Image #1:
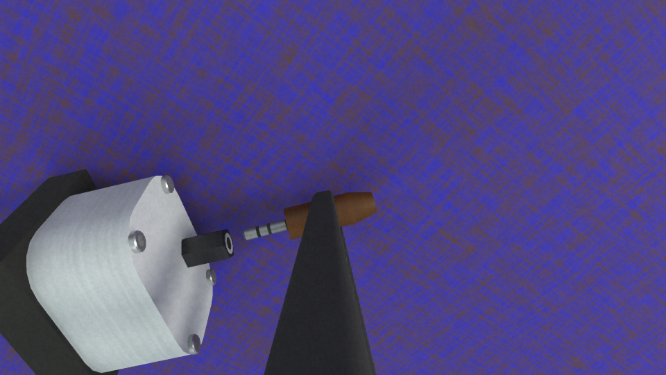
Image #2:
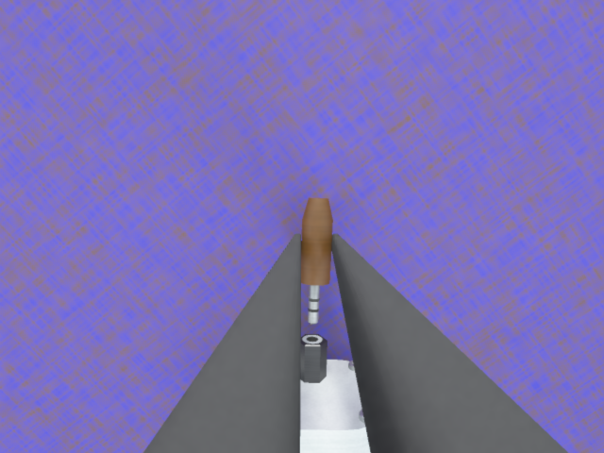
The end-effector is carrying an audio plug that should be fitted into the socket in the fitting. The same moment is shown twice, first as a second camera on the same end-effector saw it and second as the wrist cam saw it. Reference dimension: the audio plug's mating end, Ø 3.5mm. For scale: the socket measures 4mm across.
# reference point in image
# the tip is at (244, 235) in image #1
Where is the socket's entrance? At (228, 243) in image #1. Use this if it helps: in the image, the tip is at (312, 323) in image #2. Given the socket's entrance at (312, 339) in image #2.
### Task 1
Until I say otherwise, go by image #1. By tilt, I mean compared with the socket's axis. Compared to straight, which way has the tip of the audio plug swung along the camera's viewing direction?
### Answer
Toward the camera
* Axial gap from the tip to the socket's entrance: 4.5 mm
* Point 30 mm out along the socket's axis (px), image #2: (314, 251)
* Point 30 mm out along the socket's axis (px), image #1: (323, 222)
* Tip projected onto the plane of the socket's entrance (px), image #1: (230, 238)
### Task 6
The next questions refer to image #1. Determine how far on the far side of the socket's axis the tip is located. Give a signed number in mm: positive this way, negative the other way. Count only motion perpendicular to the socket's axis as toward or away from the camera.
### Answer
2.4
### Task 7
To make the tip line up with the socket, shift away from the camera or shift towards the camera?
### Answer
Towards
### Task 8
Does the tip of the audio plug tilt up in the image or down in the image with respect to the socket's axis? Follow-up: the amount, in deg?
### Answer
Down, 2°
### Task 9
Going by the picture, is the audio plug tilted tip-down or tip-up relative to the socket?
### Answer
tip-down
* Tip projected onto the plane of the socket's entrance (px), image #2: (312, 335)
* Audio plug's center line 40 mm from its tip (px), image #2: (318, 203)
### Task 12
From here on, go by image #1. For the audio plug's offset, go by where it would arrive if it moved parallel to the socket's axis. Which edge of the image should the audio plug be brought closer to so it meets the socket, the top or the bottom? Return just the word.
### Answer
bottom
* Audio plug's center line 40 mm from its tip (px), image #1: (367, 203)
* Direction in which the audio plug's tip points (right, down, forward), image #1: [-0.97, 0.25, -0.03]
